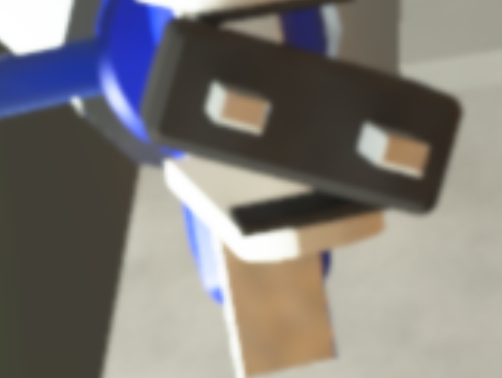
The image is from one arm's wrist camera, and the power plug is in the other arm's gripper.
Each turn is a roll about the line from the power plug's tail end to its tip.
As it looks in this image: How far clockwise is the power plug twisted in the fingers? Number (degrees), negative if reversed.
26
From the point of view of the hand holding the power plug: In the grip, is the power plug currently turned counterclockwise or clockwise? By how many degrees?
Counterclockwise, 26°
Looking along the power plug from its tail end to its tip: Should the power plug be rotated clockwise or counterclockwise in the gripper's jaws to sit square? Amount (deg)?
Clockwise, 26°
